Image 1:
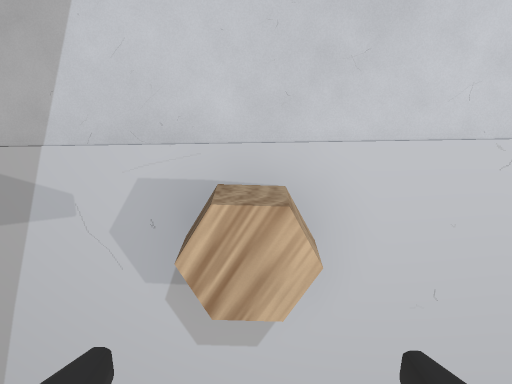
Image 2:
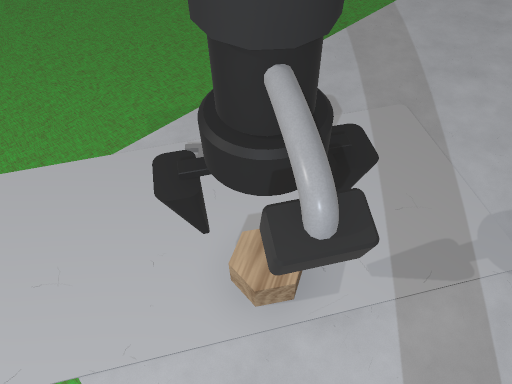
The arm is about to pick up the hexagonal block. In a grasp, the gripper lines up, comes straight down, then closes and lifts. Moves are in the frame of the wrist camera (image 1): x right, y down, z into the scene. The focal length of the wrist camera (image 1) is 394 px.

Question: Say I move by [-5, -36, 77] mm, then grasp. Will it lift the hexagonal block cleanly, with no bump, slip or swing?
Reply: No
